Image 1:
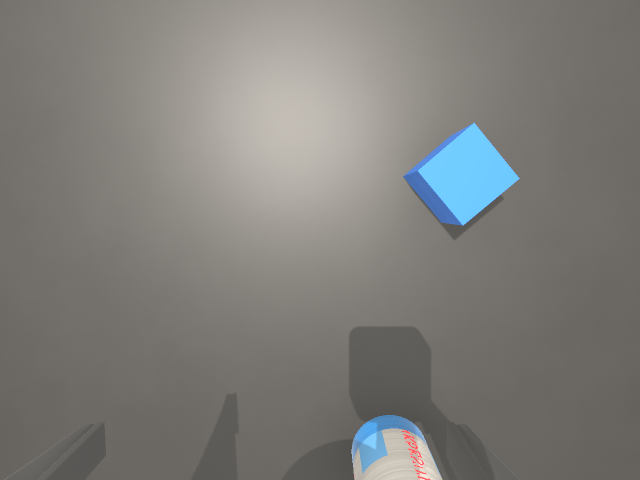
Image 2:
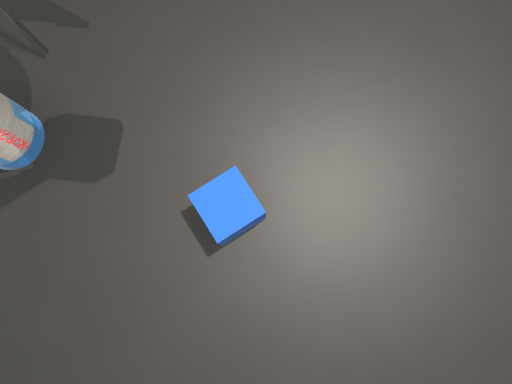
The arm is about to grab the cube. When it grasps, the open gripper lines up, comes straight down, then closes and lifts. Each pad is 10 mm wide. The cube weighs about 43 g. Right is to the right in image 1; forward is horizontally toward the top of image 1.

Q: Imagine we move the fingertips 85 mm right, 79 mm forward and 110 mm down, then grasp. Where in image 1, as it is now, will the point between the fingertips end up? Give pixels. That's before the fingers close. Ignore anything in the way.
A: [461, 173]

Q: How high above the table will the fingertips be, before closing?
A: 27 mm

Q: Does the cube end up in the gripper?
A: Yes
